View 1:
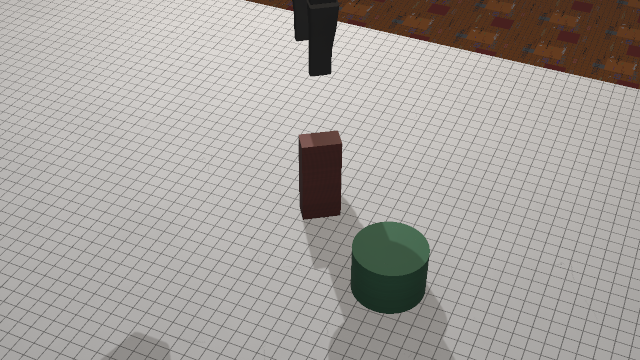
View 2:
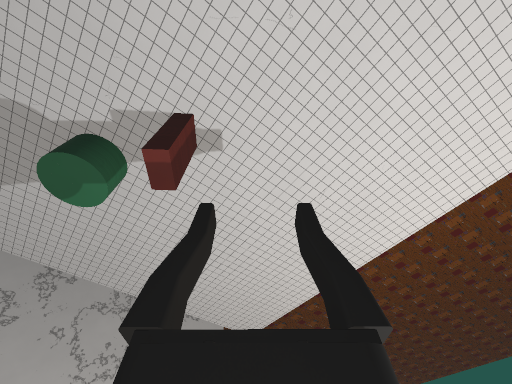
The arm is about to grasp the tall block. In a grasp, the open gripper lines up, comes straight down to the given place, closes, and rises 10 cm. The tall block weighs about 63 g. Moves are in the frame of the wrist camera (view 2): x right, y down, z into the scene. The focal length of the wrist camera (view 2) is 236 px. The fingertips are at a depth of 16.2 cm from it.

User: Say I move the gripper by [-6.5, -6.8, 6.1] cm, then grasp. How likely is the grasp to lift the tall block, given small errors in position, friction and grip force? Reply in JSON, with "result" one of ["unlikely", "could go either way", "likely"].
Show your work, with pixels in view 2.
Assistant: Open fingertips: [157, 136] and [215, 136]
Their height above the table: 4.3 cm
Way in: clear.
The fingers overlap it by 4.6 cm from their tips.
Width at the pads: 2.5 cm
Once gripped, the pads press on it head-on.
Weight: about 63 g
Center of mass: [175, 147], 1.3 cm horizontally from the middle of where it's gripped
The pads can hold that.
Answer: {"result": "likely"}
